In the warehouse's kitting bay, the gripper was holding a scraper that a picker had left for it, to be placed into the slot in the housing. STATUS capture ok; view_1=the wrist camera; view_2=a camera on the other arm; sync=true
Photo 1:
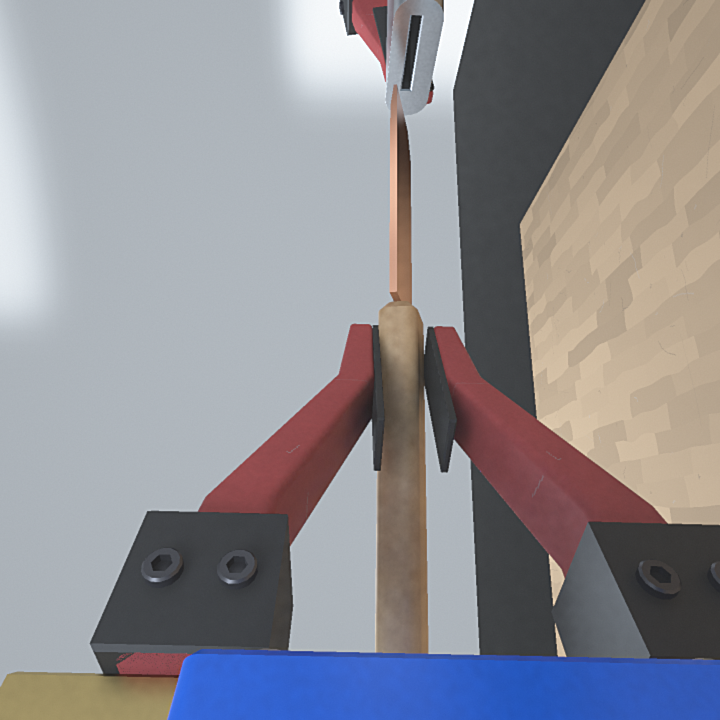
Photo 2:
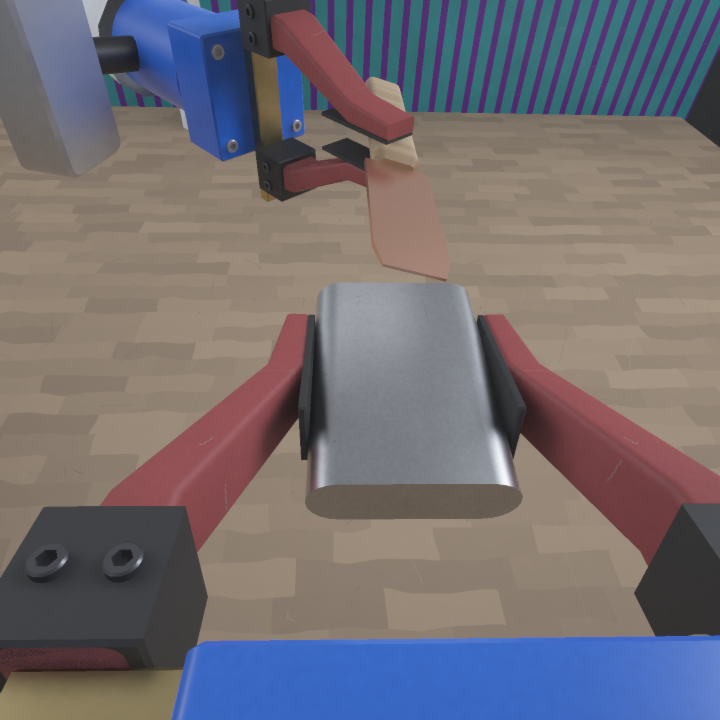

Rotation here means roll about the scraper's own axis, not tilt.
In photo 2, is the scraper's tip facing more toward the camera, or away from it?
toward
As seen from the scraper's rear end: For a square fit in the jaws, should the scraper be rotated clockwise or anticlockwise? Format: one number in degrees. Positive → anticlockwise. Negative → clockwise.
-16
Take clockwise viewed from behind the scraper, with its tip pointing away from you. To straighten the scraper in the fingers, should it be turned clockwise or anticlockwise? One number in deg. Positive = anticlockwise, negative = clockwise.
-16
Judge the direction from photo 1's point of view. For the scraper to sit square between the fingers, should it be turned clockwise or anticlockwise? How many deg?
clockwise, 16°
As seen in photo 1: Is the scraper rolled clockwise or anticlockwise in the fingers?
anticlockwise
